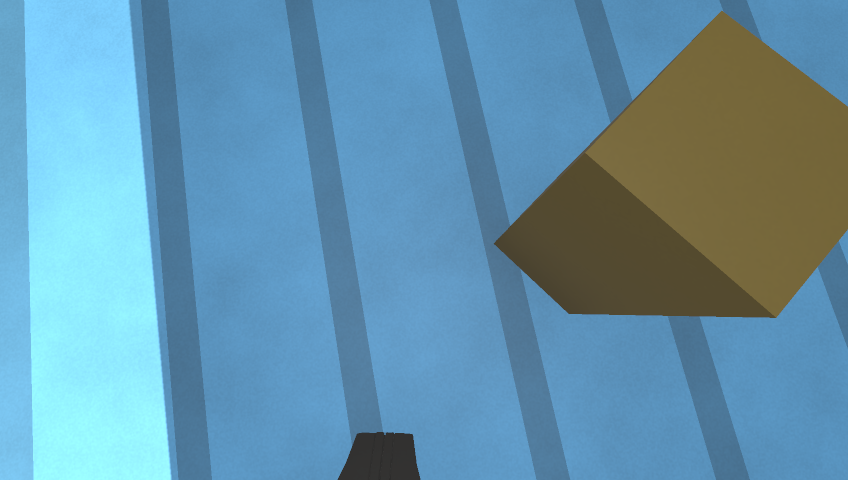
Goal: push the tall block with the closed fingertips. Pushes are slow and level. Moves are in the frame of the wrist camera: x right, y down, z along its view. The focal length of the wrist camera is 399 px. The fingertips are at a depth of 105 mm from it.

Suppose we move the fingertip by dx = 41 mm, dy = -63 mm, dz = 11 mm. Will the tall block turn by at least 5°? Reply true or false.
true

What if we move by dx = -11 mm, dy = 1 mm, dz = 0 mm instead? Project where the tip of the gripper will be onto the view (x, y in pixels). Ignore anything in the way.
[345, 444]

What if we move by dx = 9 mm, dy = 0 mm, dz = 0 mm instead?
[419, 441]

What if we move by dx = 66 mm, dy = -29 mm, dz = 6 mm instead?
[624, 325]

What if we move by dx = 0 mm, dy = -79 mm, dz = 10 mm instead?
[388, 149]
